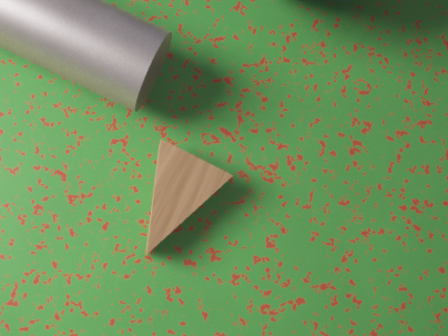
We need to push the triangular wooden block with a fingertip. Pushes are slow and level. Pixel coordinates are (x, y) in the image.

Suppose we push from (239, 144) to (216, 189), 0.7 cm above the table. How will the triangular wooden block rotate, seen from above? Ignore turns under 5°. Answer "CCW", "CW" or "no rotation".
CW
